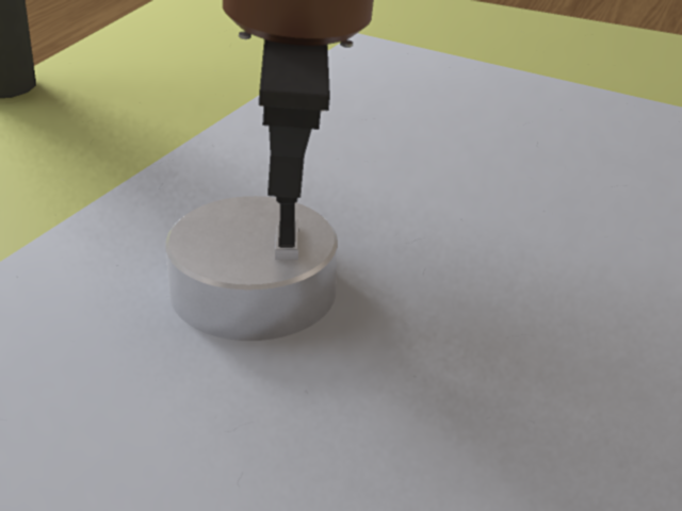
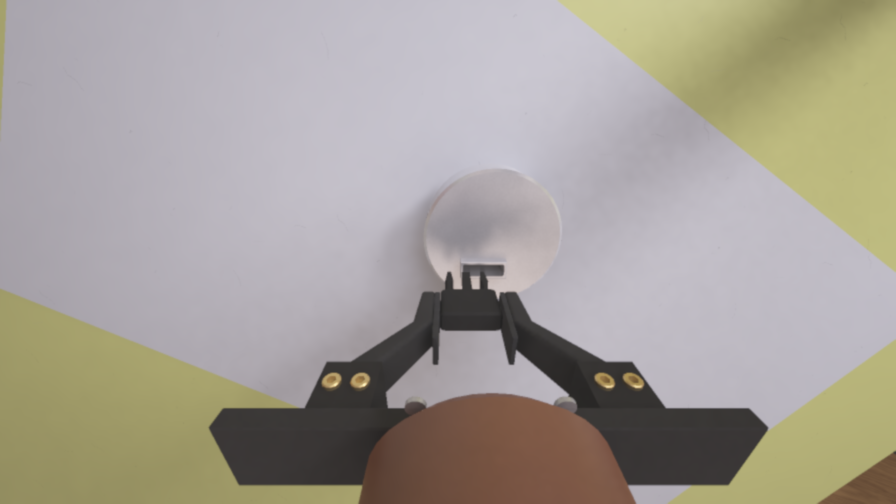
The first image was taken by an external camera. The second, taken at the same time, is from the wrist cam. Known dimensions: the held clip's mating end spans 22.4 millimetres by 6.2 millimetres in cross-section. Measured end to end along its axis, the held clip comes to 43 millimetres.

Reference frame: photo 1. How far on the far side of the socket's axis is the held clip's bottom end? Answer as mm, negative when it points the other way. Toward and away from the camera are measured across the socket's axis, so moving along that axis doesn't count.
-11
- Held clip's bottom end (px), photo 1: (287, 232)
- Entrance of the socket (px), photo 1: (287, 233)
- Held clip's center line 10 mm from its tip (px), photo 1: (287, 213)
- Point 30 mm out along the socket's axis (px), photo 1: (286, 175)
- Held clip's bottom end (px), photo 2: (465, 276)
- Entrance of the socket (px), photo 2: (483, 270)
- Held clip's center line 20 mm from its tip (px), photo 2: (467, 294)
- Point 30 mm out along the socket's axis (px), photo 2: (490, 297)
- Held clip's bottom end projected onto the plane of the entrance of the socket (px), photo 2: (464, 271)
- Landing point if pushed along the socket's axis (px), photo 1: (287, 246)
